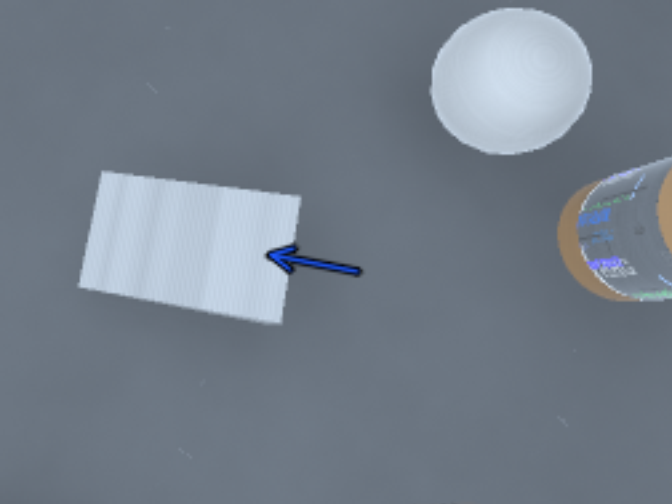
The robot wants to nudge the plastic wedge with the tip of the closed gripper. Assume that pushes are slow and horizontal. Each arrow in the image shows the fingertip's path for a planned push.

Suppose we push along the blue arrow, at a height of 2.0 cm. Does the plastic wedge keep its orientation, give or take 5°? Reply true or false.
true
